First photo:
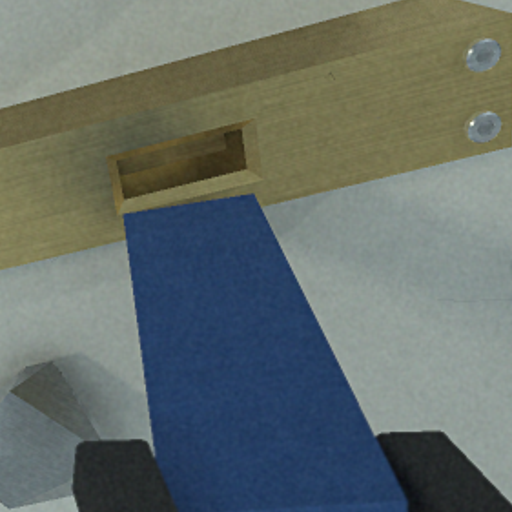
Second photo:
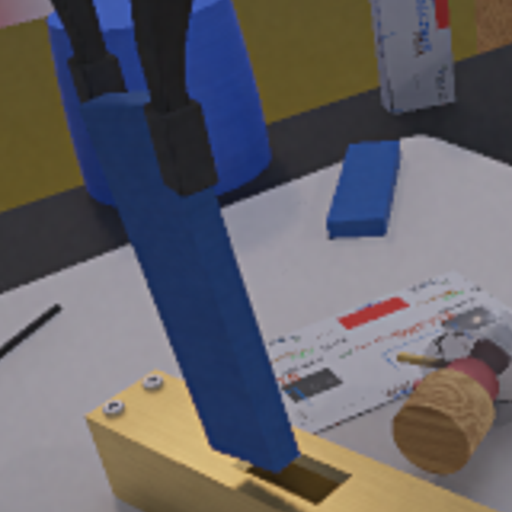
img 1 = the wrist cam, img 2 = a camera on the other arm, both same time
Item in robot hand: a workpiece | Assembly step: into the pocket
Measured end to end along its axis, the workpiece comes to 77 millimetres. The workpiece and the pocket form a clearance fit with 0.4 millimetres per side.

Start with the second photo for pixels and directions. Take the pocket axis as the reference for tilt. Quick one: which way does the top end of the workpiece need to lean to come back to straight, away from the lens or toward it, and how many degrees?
Toward the lens, 6.5°
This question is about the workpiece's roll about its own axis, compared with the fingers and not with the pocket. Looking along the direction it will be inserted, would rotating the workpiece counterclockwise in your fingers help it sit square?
No
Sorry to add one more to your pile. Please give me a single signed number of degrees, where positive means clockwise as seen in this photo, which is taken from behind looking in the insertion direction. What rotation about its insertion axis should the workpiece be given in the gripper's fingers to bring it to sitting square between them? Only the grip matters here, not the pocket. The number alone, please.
13.4
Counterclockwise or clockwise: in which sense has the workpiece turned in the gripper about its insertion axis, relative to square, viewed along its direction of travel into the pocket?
Counterclockwise
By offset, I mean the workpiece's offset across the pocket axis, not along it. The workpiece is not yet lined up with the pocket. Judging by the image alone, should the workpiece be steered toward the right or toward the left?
Toward the right
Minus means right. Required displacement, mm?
-6.8 mm
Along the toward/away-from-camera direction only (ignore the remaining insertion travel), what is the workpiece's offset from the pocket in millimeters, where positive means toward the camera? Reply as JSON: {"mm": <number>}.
{"mm": 2.2}
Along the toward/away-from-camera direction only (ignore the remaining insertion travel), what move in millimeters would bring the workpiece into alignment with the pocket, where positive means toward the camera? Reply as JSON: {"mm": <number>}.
{"mm": -2.2}
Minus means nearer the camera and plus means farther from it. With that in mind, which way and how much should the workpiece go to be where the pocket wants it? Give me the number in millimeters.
+2.2 mm
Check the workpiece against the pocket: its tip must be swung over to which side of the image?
Left
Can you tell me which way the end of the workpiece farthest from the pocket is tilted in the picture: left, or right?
Left
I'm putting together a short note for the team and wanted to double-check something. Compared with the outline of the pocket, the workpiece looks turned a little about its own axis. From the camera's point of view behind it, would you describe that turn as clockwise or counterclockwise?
Clockwise
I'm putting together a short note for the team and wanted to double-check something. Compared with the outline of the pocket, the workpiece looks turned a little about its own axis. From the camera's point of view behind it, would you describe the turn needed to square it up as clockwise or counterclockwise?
Counterclockwise
